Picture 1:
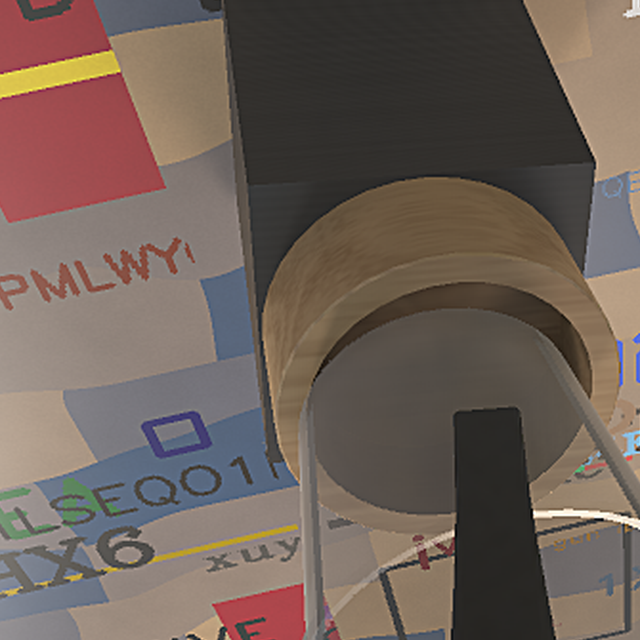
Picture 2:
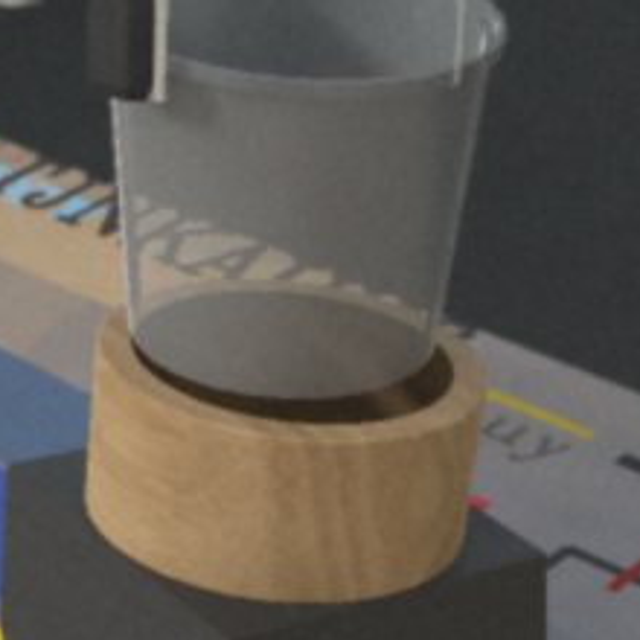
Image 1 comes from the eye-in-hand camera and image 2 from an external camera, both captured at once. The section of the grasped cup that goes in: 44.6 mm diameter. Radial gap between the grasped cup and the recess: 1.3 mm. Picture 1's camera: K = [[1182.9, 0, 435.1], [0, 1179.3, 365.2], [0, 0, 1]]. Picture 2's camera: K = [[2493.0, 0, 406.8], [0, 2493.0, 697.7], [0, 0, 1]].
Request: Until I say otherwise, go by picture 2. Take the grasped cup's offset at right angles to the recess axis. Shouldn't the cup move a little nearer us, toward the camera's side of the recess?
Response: Yes
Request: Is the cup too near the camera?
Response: No
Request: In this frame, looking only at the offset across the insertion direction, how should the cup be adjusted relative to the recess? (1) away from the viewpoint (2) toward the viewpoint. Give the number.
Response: 2
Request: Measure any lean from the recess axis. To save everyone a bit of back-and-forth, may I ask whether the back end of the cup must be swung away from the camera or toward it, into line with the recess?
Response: Away
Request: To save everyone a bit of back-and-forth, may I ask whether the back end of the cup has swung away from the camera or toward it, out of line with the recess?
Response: Toward
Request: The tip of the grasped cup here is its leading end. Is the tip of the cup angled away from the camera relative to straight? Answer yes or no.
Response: yes
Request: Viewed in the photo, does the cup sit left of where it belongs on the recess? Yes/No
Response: Yes
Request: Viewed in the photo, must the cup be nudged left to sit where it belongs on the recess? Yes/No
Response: No
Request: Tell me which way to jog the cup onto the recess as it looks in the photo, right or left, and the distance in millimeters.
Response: Right, 2 millimeters
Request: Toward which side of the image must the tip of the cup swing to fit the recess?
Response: Left
